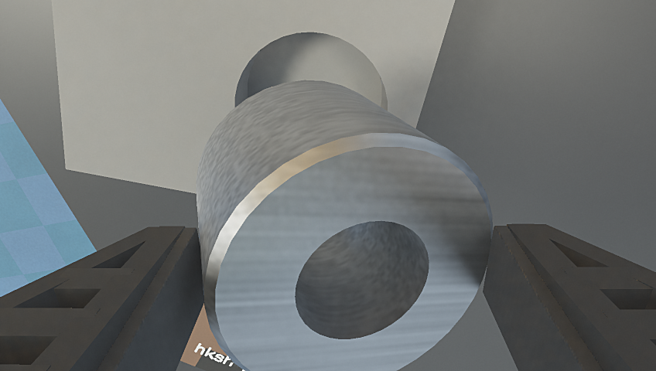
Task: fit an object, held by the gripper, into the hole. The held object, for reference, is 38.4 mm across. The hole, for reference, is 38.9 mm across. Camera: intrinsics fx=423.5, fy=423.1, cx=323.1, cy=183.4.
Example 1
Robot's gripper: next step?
Tilt the object's rear end 19° left and 4° farther from the camera, pivoting on its leading end. Move the object 0.0016 m left and 0.0032 m closer to the camera. Then guide it straight in.
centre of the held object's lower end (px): [304, 185]
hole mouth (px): [310, 112]
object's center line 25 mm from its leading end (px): [351, 262]
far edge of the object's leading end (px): [289, 271]
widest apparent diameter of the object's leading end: 209 px
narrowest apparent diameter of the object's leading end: 183 px
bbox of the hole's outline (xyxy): [234, 32, 387, 181]
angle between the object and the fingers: 19°
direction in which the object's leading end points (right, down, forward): [-0.29, -0.41, 0.86]
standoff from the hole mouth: 0.0344 m
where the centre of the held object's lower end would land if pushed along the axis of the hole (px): [314, 126]
